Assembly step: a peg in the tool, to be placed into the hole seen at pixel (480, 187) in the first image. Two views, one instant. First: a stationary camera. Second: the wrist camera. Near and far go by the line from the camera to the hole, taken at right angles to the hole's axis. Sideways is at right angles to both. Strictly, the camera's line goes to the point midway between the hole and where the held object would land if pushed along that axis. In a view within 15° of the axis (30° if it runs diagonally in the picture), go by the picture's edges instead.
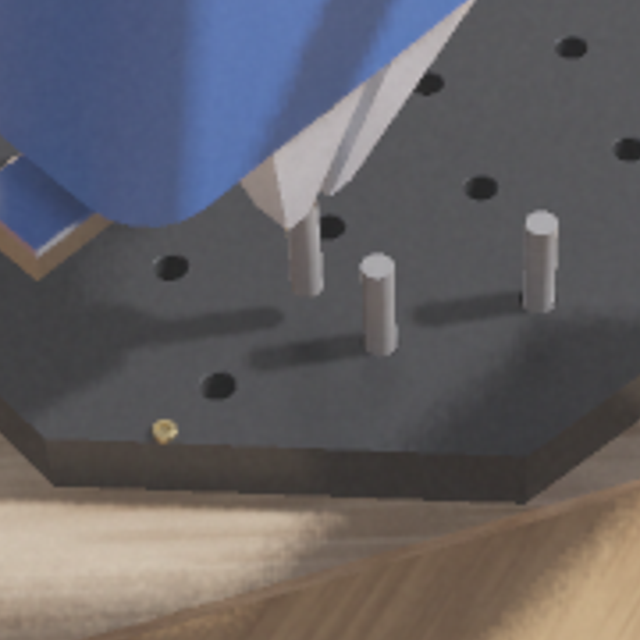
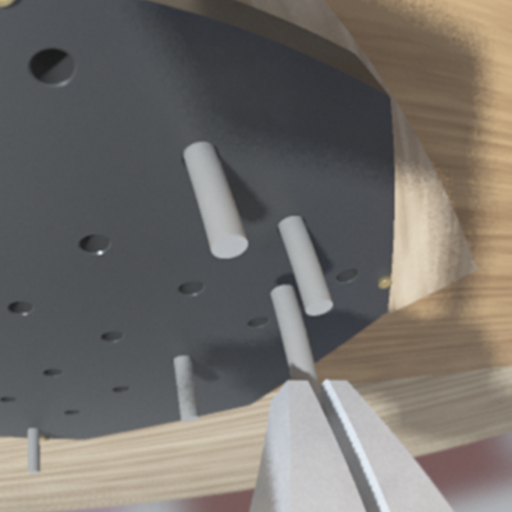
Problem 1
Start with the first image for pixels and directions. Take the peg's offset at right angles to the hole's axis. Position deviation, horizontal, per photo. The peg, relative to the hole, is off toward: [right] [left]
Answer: Left

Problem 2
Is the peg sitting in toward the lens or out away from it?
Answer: in
